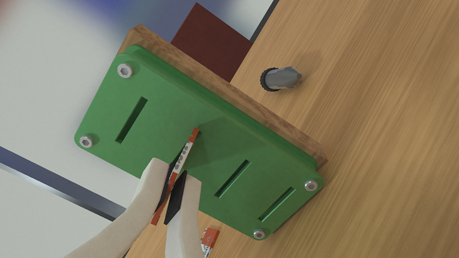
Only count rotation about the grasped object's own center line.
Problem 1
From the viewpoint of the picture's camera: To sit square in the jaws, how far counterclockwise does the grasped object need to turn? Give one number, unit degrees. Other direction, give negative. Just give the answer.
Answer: -11
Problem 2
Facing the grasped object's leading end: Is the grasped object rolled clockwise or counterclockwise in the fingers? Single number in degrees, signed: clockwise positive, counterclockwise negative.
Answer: 11
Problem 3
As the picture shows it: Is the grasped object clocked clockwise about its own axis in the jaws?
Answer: no
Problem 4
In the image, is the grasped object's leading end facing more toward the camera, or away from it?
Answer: away
